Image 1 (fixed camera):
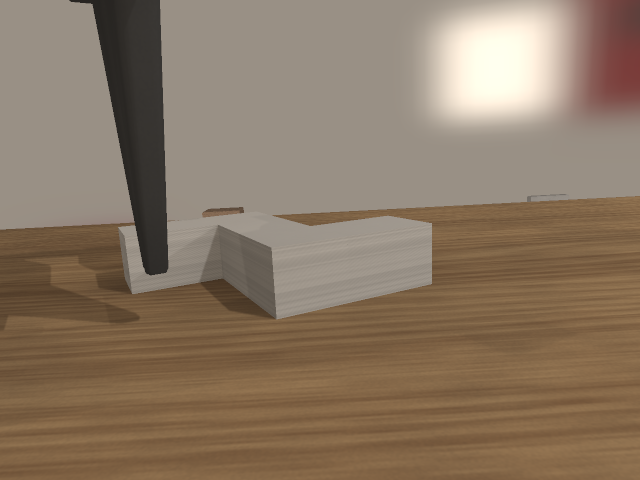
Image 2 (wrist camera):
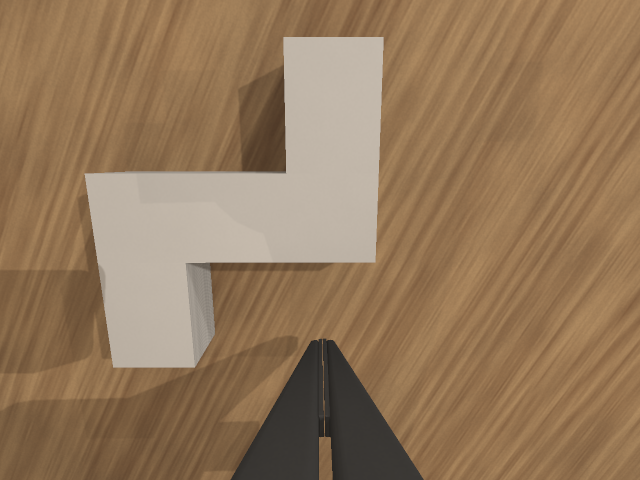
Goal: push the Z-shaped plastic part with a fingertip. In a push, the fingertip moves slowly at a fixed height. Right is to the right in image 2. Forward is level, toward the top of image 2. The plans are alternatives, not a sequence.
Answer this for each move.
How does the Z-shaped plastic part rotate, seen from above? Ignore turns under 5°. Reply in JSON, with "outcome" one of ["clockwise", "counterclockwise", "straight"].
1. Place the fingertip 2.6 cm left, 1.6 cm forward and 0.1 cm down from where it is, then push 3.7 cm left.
{"outcome": "clockwise"}
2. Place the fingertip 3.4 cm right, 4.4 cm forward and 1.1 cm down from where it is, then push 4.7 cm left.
{"outcome": "straight"}
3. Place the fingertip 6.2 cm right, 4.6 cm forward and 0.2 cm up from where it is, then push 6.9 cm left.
{"outcome": "straight"}
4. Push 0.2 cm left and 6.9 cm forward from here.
{"outcome": "counterclockwise"}
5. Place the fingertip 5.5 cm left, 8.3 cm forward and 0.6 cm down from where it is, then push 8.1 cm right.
{"outcome": "clockwise"}
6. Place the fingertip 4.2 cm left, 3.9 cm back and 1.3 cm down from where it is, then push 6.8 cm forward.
{"outcome": "clockwise"}
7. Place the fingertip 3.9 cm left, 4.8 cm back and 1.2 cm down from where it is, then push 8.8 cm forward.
{"outcome": "clockwise"}
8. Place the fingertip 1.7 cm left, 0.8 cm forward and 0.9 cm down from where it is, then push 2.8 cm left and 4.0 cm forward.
{"outcome": "clockwise"}
